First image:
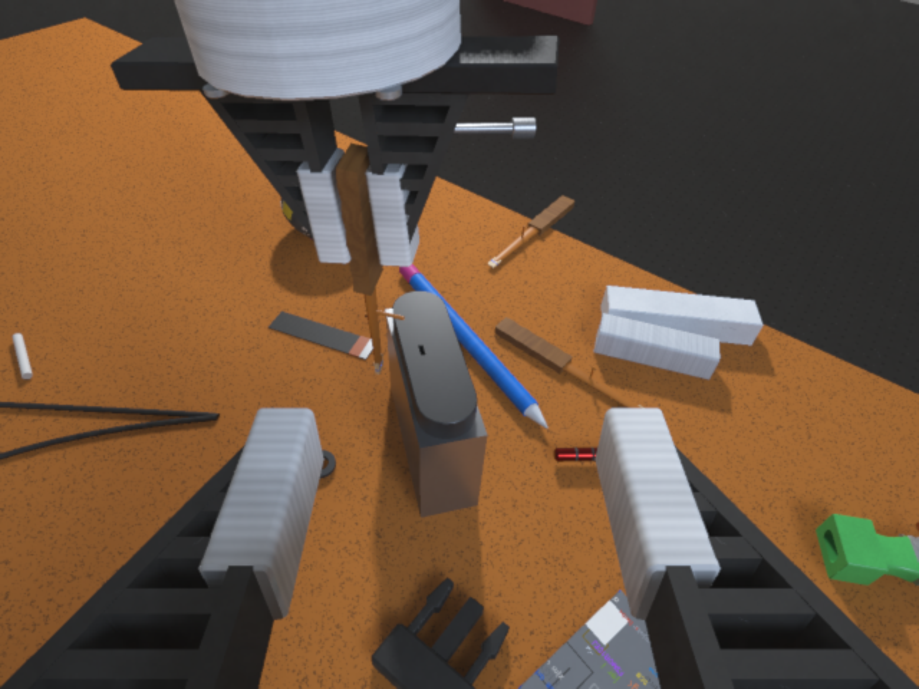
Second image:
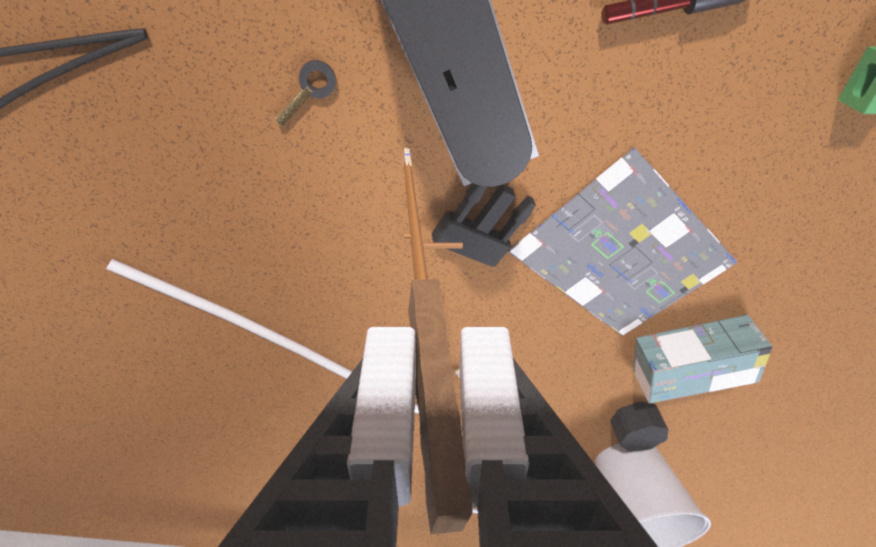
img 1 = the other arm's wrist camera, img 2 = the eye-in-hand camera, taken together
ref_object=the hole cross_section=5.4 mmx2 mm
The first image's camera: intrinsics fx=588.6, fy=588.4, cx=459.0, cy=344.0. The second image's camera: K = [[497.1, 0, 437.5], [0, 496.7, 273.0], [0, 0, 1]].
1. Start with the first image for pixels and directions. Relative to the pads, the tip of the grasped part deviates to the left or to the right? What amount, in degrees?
7 deg left

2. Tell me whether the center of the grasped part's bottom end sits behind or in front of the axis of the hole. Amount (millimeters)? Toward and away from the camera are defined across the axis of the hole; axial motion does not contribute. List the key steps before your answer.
The first image: tip at (379, 370), hole at (421, 350)
The second image: tip at (405, 153), hole at (450, 80)
Let g be the gap along the axis, d the offset away from the first image's camera, and s the offset to the right in the first image
s ≈ -16.1 mm
In the first image it looks -7.3 mm out along the axis: 0.67 g + 0.74 d + 0.04 s = -7.3
In the second image it looks 13.8 mm out along the axis: 0.37 g - 0.93 d + 0.06 s = 13.8
Solving: g = 5.3 mm, d = -13.8 mm
Final answer: 13.8 mm in front

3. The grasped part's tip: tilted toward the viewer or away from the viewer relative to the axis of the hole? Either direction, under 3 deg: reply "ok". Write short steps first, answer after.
Tip at (379, 370)
50 mm back along its center line: (368, 278)
If it were straight, that would be at (370, 262)
The difference has a component of 14.7 px toward the viewer
At about 2.18 px/mm, that's 14.7 / 2.18 = 6.7 mm
Its tail end leans asin(6.7 / 50) = 8° that way, so its tip points away from the viewer
Final answer: away

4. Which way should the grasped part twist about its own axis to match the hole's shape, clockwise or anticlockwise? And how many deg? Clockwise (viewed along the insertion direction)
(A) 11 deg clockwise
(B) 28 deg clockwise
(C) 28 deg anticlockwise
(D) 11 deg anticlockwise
C

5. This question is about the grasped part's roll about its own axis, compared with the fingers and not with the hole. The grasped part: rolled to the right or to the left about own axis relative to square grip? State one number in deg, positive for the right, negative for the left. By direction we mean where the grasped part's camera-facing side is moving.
-7

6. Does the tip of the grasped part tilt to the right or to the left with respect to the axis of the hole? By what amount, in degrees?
1 deg right

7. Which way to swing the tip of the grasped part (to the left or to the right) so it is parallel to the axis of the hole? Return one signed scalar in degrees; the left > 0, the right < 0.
1
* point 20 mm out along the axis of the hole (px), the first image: (421, 313)
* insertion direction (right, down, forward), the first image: [-0.04, 0.68, 0.73]
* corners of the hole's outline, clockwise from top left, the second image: (442, 72), (449, 69), (457, 88), (450, 91)
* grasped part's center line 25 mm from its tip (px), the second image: (413, 216)
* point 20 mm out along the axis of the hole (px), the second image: (459, 113)
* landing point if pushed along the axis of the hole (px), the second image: (404, 144)
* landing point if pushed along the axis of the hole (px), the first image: (380, 379)

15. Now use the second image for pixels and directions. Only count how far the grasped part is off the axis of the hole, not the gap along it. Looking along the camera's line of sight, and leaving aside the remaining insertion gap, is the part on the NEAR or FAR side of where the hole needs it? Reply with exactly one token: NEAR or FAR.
FAR
